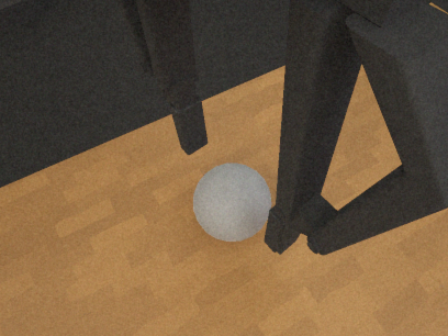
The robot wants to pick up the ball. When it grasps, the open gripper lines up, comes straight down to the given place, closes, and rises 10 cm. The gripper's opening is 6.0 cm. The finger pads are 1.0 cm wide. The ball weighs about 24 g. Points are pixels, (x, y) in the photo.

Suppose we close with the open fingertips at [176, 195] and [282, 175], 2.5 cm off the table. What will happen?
It's held firmly, and lifts cleanly.
